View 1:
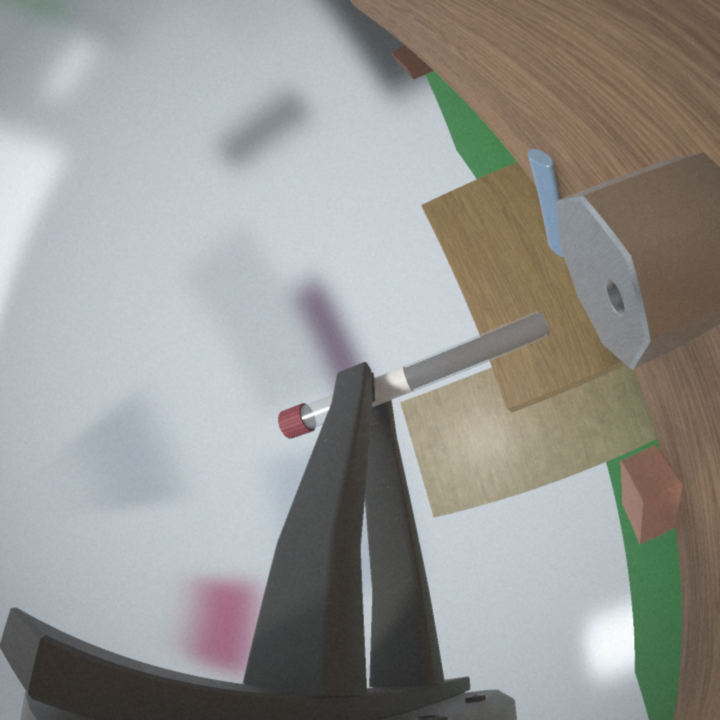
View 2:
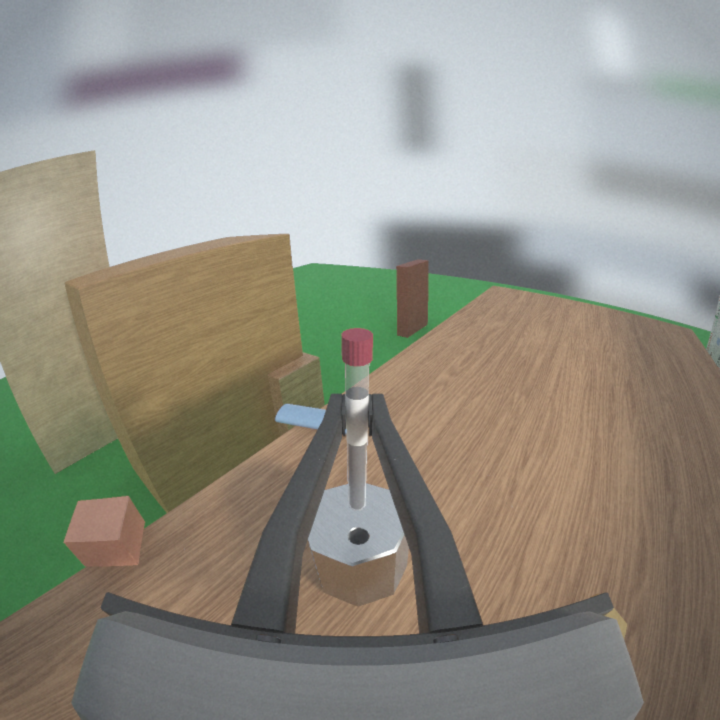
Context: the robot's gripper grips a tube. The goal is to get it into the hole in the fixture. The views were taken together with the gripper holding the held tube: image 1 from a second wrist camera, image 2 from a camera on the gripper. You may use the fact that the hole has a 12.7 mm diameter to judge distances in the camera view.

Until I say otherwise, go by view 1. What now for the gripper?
Swing the tube's tail end 5° away from the camera, pivoting on its leading end. Shift the tube 1.5 mm down in the image and 1.2 mm towards the camera. Then push it straight in.
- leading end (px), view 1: [543, 323]
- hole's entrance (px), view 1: [614, 297]
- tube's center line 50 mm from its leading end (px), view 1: [410, 378]
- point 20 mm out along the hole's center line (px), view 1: [565, 318]
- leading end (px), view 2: [357, 505]
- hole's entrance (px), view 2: [358, 535]
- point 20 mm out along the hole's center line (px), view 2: [356, 516]
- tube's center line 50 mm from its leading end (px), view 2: [357, 440]
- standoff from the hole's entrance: 27.7 mm
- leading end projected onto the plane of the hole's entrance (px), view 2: [359, 533]
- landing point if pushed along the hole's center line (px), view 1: [611, 293]
